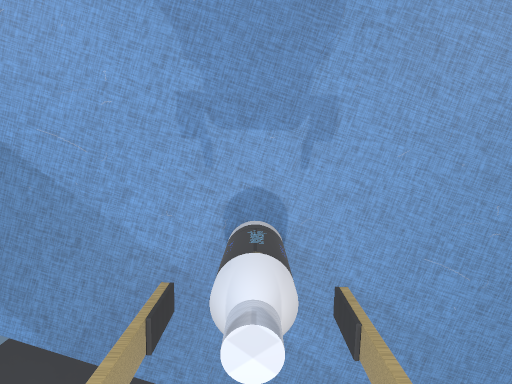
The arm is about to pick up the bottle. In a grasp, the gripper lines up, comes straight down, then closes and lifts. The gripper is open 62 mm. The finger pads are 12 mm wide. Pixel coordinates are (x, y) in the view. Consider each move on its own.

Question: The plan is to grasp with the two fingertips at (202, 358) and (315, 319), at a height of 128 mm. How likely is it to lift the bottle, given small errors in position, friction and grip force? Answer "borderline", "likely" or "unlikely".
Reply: borderline

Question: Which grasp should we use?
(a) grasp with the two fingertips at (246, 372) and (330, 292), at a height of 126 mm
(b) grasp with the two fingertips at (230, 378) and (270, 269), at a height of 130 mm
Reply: (b)

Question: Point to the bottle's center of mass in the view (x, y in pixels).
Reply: (254, 275)

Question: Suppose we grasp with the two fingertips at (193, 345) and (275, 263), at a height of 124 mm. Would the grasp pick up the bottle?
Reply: No

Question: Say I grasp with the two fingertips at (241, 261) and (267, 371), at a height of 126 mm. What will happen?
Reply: It's held firmly, and lifts cleanly.

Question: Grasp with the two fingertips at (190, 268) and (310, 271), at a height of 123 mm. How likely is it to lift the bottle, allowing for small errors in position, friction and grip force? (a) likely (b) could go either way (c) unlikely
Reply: c

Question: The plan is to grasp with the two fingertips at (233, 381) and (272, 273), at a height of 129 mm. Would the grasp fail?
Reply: No

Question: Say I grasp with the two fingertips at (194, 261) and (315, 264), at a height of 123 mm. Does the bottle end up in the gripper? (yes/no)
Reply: no

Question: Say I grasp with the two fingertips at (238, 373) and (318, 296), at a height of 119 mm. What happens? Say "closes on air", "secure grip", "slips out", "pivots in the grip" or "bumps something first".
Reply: slips out
